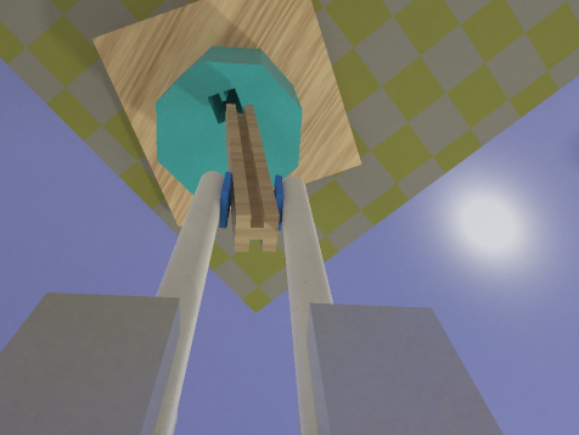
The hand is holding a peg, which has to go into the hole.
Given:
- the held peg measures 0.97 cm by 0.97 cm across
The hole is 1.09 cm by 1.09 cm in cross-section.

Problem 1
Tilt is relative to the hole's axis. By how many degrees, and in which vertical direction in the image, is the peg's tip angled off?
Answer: 6° up
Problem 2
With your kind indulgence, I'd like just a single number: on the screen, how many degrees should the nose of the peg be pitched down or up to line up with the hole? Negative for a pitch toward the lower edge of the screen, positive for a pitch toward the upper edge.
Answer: -6°
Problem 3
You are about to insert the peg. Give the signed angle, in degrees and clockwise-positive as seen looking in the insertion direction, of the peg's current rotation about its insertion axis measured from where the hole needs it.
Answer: +24°
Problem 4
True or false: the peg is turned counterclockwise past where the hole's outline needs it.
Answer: False
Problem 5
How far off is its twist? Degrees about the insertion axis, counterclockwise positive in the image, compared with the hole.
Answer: -24
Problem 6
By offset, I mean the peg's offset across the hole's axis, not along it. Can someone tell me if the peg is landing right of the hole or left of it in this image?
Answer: It's landing right of it.
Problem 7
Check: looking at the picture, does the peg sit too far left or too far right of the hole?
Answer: Too far right
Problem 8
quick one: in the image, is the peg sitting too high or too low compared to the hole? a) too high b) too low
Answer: b
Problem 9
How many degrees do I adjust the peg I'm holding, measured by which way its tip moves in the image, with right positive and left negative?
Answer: 4°
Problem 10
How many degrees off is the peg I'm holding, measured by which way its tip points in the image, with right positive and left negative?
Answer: -4°
